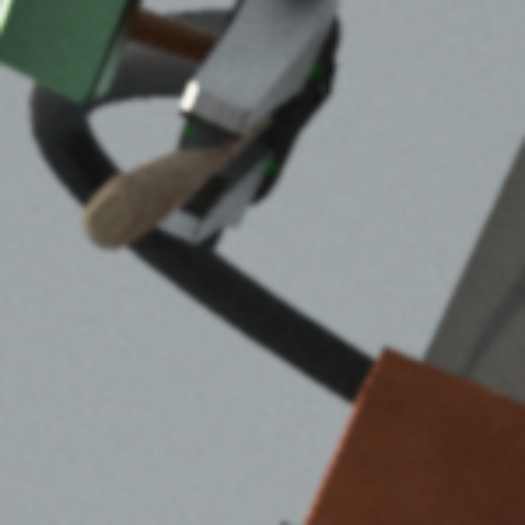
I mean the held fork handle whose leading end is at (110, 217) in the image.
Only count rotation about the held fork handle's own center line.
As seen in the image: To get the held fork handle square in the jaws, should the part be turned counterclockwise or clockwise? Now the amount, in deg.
counterclockwise, 21.2 degrees

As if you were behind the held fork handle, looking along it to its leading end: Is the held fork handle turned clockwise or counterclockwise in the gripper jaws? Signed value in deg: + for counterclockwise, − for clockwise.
+21.2
